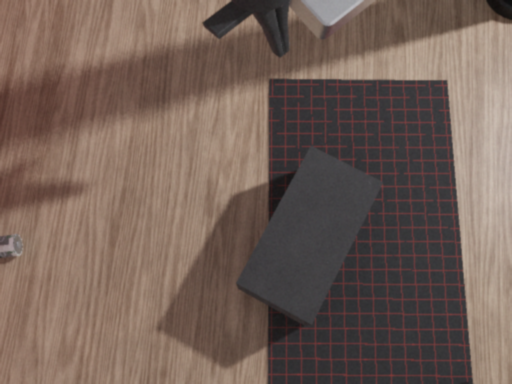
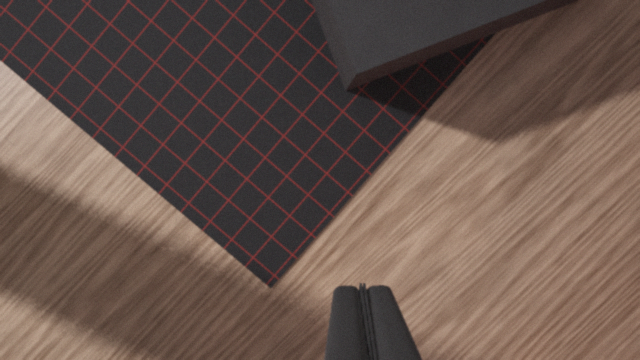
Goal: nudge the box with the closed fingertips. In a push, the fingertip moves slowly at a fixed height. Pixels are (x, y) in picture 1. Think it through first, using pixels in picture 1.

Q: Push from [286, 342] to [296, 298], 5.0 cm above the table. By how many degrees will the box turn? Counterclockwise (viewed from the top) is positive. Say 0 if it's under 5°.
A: Center of mass: [307, 237]
Looking along the push, its line passes 0.1 cm right of the center of mass.
That leaves almost no lever to turn it.
Answer: 0
